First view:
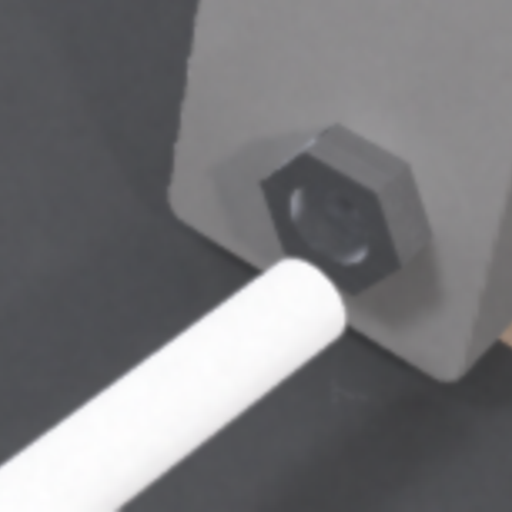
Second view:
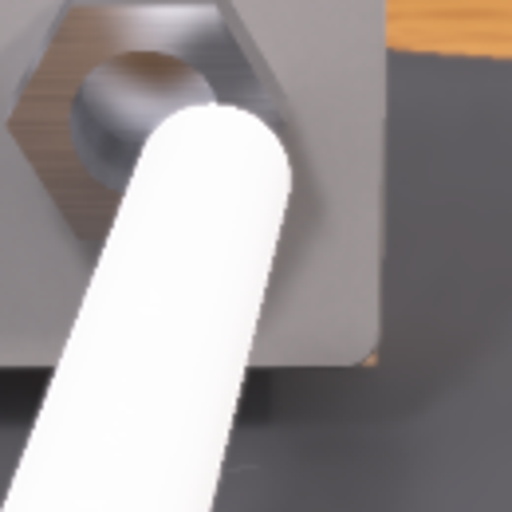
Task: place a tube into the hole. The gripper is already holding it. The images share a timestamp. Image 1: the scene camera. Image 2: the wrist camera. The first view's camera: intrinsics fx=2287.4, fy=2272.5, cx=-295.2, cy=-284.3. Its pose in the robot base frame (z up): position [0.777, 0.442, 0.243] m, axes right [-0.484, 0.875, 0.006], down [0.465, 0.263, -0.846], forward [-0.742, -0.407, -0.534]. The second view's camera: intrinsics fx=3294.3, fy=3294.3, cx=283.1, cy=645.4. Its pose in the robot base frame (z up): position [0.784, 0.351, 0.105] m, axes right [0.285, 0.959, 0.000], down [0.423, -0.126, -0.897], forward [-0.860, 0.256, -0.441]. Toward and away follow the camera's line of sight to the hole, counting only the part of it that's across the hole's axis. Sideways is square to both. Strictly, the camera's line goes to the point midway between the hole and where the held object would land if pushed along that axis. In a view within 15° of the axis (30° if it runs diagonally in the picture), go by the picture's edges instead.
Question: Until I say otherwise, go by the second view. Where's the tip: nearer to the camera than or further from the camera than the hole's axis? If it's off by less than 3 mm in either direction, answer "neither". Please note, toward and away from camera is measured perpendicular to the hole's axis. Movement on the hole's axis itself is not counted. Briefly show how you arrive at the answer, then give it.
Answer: The second view: tip at (214, 178), hole at (145, 124)
The first view: tip at (307, 300), hole at (329, 224)
Let g be the gap along the axis, d the offset away from the second view's camera, and s the offset to the right in the second view
s ≈ 5.4 mm
In the second view it looks 3.2 mm out along the axis: 0.3 g + 0.95 d - 0.03 s = 3.2
In the first view it looks 8.5 mm out along the axis: 0.75 g + 0.63 d - 0.21 s = 8.5
Solving: g = 13.4 mm, d = -0.7 mm
Final answer: neither

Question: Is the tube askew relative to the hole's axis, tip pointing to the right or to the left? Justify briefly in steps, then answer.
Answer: Tip at (214, 178)
50 mm back along its center line: (130, 442)
If it were straight, that would be at (197, 447)
The difference has a component of 68.0 px to the left
At about 17.13 px/mm, that's 68.0 / 17.13 = 4.0 mm
Its rear end leans asin(4.0 / 50) = 5° that way, so its tip points to the right
Final answer: Right
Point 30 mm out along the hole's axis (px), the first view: (192, 348)
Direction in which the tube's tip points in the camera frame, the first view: [0.77, -0.33, 0.55]
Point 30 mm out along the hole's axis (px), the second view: (128, 257)
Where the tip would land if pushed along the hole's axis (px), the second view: (217, 122)
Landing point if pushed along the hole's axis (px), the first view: (366, 245)
